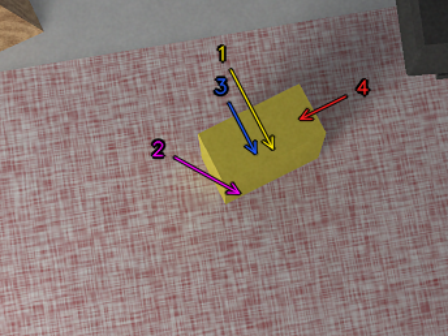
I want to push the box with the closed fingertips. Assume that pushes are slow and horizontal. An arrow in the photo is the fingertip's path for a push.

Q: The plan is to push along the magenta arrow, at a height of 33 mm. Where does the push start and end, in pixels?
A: From (174, 157) to (238, 193)

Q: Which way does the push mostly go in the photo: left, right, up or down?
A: right

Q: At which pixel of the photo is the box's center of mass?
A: (261, 146)

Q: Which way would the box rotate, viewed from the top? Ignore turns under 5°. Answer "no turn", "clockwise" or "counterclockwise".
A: counterclockwise
